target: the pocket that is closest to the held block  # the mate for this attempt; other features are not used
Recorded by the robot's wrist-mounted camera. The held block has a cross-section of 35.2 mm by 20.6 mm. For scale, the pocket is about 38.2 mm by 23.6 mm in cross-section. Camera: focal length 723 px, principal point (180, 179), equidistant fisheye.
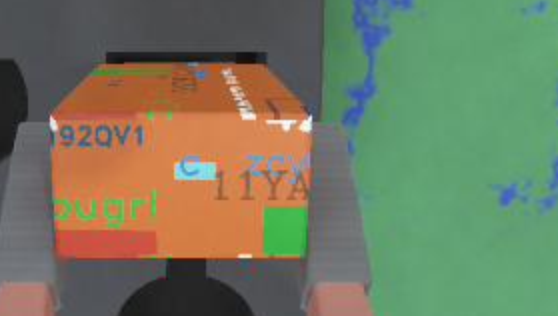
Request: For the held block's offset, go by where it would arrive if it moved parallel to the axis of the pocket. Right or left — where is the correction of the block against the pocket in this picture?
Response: Right

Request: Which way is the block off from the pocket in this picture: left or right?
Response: left

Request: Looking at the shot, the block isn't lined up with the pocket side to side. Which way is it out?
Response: Left
